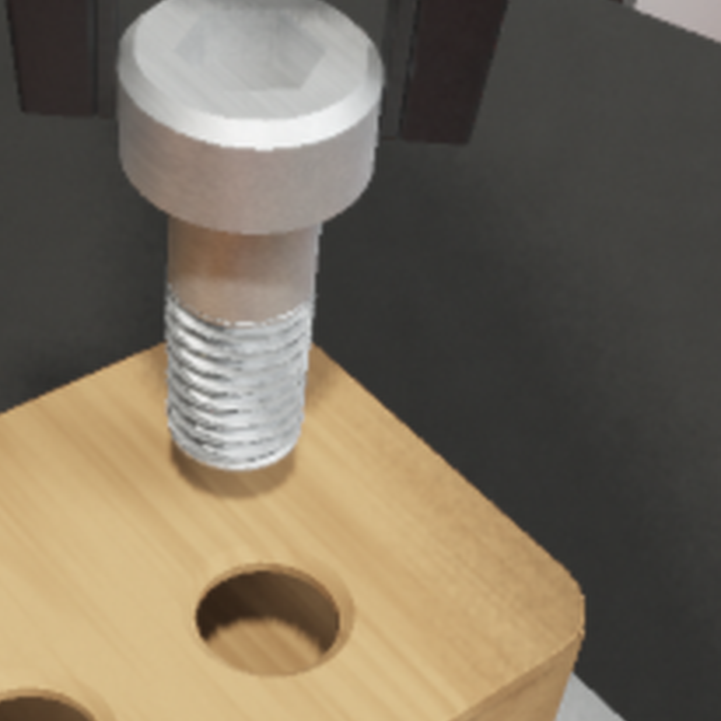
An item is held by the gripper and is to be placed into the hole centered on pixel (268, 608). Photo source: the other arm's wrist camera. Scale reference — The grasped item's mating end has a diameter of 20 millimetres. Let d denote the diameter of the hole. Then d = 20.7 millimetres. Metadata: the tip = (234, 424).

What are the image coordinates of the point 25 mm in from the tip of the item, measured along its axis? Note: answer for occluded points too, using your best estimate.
(240, 292)

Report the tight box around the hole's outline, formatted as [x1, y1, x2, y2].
[195, 554, 341, 665]

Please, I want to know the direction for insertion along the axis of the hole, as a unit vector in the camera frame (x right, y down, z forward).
[-0.11, 0.63, 0.77]

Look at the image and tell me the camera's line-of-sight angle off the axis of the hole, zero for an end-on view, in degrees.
40.4

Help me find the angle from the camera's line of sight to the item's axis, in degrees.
44.0

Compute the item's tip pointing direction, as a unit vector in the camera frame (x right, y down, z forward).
[-0.09, 0.59, 0.80]

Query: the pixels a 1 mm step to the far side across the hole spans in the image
5.4

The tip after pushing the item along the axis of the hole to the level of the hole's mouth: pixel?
(230, 484)

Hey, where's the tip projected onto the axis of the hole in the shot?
(274, 549)

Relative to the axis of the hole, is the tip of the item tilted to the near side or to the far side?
Far side

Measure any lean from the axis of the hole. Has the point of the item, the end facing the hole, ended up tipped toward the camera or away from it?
Away from it

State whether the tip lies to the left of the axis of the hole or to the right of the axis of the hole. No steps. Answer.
Left

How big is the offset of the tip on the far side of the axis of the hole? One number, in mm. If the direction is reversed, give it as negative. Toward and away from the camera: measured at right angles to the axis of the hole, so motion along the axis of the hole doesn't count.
23.7

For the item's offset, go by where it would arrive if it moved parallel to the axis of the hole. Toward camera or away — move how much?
23.7 mm toward the camera.

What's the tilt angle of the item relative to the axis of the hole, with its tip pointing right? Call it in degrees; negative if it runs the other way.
1.0
